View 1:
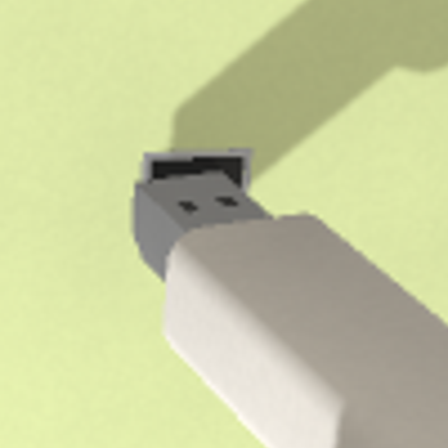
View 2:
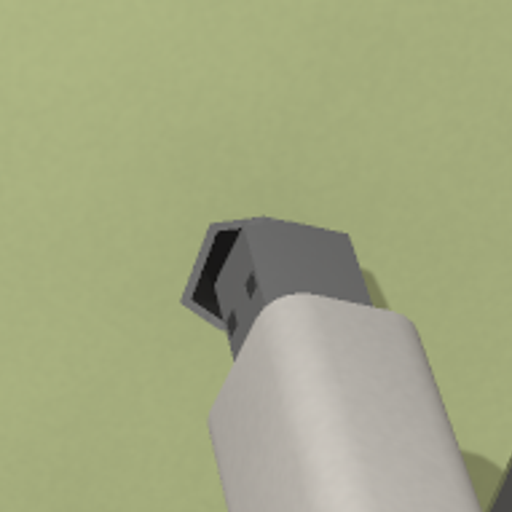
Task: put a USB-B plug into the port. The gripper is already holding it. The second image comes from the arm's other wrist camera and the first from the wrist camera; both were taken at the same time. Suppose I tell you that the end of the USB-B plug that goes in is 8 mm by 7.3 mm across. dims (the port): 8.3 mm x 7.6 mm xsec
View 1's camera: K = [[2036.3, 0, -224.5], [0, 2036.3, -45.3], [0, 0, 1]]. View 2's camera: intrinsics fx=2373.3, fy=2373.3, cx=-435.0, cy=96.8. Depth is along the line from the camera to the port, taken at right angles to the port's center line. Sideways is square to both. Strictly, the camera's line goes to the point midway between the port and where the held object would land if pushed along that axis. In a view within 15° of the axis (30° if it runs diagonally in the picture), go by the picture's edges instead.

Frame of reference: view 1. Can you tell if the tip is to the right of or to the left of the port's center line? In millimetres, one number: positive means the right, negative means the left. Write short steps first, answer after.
Tip at (173, 214), port at (194, 197)
Gap along the axis ≈ 3.1 mm
Pushed straight in, it lands at (163, 198)
Its miss has a component of 26.7 px to the left
Scale that way ≈ 11.63 px/mm
Offset = 26.7 / 11.63 = 2.3 mm
Final answer: -2.3
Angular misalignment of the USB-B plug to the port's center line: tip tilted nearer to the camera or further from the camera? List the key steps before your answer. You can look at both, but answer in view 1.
Tip at (173, 214)
30 mm back along its center line: (364, 393)
If it were straight, that would be at (291, 399)
The difference has a component of 37.8 px further from the camera
At about 11.84 px/mm, that's 37.8 / 11.84 = 3.2 mm
Its tail end leans asin(3.2 / 30) = 6° that way, so its tip points nearer to the camera
Final answer: nearer
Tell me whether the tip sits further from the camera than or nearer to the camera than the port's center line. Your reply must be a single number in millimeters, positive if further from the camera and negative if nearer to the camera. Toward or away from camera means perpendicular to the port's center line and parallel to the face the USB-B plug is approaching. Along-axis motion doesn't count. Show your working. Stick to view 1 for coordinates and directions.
View 1: tip at (173, 214), port at (194, 197)
View 2: tip at (276, 264), port at (253, 276)
Let g be the gap along the axis, d the offset away from view 1's camera, and s the offset to the right in view 1
s ≈ -2.3 mm
In view 1 it looks 0.3 mm out along the axis: 0.51 g + 0.86 d + 0.01 s = 0.3
In view 2 it looks -0.1 mm out along the axis: 0.53 g - 0.13 d + 0.84 s = -0.1
Solving: g = 3.1 mm, d = -1.5 mm
Final answer: -1.5
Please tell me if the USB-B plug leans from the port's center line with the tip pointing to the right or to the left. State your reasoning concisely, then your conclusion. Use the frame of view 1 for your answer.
Tip at (173, 214)
30 mm back along its center line: (364, 393)
If it were straight, that would be at (291, 399)
The difference has a component of 64.3 px to the right
At about 14.12 px/mm, that's 64.3 / 14.12 = 4.6 mm
Its tail end leans asin(4.6 / 30) = 9° that way, so its tip points to the left
Final answer: left
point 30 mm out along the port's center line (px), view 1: (314, 375)
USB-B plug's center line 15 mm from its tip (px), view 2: (318, 405)
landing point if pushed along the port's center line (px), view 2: (265, 243)
